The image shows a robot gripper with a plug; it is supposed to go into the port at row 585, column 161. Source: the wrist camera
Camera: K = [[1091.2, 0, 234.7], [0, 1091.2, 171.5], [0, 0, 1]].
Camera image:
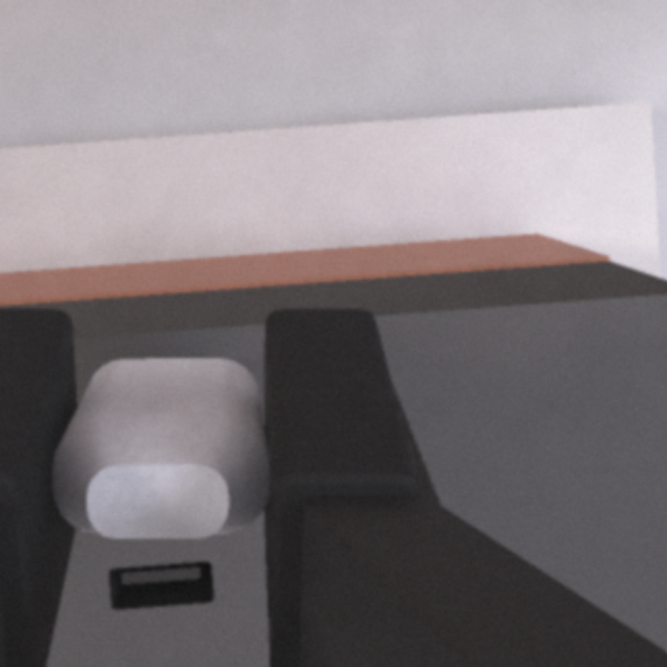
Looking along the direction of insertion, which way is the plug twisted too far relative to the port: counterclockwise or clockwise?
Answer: clockwise
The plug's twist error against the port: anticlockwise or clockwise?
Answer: The twist error is clockwise.
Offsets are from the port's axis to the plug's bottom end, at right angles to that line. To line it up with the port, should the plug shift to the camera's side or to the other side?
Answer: the other side
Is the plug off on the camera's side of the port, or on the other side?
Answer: the camera's side
